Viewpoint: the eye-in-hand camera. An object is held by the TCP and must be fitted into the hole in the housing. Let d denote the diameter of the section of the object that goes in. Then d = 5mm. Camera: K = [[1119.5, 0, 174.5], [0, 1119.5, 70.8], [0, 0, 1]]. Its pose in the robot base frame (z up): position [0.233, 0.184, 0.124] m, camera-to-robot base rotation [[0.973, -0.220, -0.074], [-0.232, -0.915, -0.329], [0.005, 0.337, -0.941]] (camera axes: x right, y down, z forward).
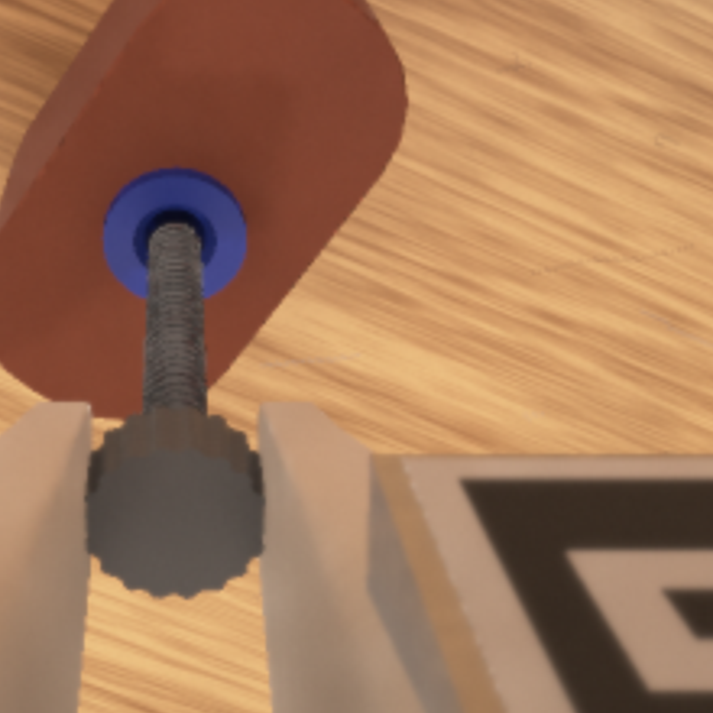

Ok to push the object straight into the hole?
Yes. It's lined up and straight, so guide it straight in.
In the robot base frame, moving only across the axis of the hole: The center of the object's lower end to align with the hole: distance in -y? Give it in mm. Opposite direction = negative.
0
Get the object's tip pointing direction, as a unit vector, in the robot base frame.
[0.00, 0.00, -1.00]
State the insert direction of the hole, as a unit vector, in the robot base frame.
[0.00, 0.00, -1.00]
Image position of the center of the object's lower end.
(174, 245)
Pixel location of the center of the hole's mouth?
(175, 241)
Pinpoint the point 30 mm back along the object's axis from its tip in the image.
(174, 454)
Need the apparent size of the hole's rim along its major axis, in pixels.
63 px
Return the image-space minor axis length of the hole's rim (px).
56 px
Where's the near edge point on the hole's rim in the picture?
(174, 213)
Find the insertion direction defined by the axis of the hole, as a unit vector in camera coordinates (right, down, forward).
[0.00, -0.34, 0.94]
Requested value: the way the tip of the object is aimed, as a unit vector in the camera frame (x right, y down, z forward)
[0.00, -0.34, 0.94]
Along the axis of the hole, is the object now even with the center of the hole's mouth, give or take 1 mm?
Yes
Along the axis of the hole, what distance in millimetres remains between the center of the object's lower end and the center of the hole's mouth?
0 mm
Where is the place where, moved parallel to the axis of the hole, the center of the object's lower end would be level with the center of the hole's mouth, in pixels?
(174, 244)
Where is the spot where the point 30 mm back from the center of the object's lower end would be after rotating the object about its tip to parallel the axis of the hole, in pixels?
(177, 454)
